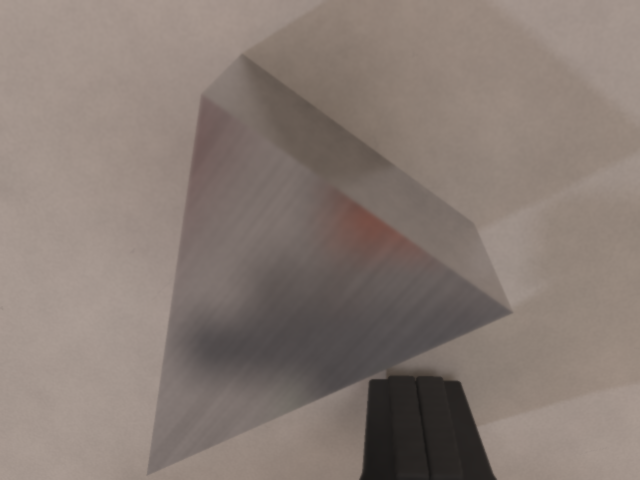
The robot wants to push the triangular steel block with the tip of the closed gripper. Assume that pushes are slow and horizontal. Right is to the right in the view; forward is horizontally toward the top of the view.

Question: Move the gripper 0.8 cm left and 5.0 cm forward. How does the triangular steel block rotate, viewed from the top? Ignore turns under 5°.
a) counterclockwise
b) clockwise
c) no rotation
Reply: a

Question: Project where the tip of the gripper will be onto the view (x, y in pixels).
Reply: (391, 230)

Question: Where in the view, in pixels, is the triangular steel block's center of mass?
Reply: (291, 263)
